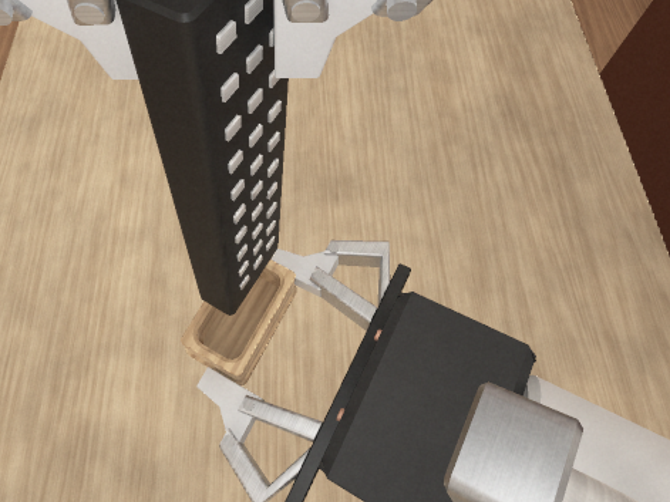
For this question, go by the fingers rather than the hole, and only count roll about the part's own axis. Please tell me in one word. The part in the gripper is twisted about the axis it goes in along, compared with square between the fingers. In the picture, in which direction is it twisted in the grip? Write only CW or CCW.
CW
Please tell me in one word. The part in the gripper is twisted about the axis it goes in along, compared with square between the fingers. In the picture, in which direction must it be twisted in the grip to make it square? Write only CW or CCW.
CCW
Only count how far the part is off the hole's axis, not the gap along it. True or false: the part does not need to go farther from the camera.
True
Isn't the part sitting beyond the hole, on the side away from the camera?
Yes
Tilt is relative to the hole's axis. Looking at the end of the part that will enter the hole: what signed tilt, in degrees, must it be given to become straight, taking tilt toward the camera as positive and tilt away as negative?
-6.4°
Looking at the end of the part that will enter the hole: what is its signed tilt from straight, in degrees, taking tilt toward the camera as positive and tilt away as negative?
6.4°
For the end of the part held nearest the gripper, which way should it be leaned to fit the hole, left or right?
left
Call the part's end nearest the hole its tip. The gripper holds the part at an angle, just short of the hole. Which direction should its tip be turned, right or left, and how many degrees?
Right, 2.2 degrees
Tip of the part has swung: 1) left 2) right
1
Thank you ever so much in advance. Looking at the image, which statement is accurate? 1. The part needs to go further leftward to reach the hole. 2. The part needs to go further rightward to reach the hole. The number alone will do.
1
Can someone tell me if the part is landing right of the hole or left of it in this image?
It's landing right of it.
